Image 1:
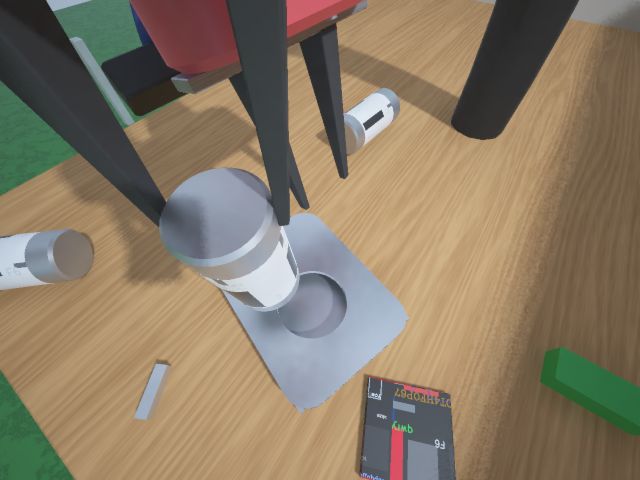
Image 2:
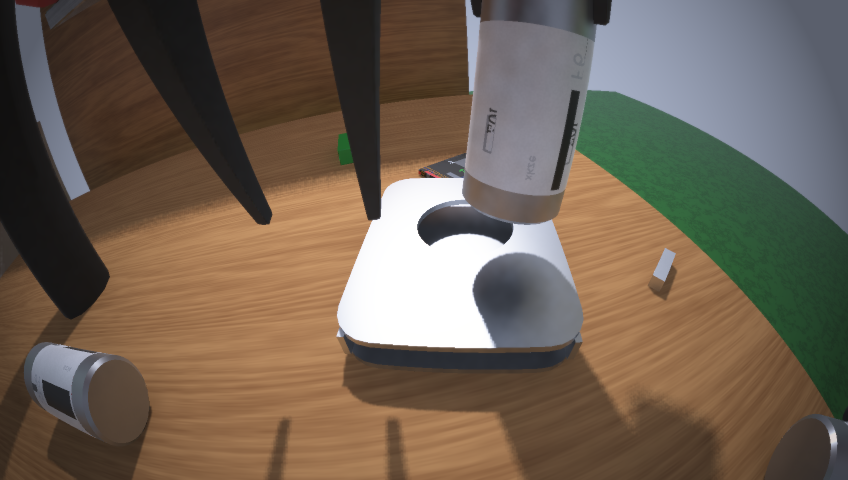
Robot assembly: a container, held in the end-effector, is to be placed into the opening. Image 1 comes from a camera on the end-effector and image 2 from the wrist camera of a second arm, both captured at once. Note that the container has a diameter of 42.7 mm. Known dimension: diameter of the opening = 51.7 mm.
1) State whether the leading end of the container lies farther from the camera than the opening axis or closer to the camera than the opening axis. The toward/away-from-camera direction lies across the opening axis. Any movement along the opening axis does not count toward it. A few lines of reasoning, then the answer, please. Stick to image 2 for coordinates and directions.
Image 2: lower end at (510, 201), opening at (465, 224)
Image 1: lower end at (268, 279), opening at (312, 302)
Let g be the gap along the axis, d the offset away from image 2's camera, and s the offset to the right in image 2
s ≈ 21.1 mm
In image 2 it looks 9.7 mm out along the axis: 0.82 g + 0.57 d - 0.04 s = 9.7
In image 1 it looks 17.3 mm out along the axis: 0.35 g - 0.83 d - 0.43 s = 17.3
Solving: g = 27.0 mm, d = -20.4 mm
Answer: Closer

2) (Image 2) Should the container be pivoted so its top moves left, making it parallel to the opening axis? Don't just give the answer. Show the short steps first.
Lower end at (510, 201)
50 mm back along its center line: (530, 84)
If it were straight, that would be at (516, 84)
The difference has a component of 15.5 px right
At about 2.67 px/mm, that's 15.5 / 2.67 = 5.8 mm
Its top leans asin(5.8 / 50) = 7° that way, so its lower end points left
Answer: Yes

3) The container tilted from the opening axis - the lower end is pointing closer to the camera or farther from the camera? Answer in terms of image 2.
Closer
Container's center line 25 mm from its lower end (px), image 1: (258, 267)
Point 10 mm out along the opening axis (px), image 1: (311, 297)
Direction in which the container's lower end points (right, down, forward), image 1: [0.04, 0.42, 0.91]
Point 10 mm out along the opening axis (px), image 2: (465, 208)
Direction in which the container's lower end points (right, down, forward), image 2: [-0.06, 0.84, 0.54]
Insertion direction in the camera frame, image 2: [0.07, 0.80, 0.60]
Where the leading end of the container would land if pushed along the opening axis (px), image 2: (505, 250)
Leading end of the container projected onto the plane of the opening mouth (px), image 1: (273, 294)

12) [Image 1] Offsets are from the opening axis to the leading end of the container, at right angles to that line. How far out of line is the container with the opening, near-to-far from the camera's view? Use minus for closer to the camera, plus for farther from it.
+13.4 mm

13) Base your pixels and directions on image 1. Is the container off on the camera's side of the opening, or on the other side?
the other side
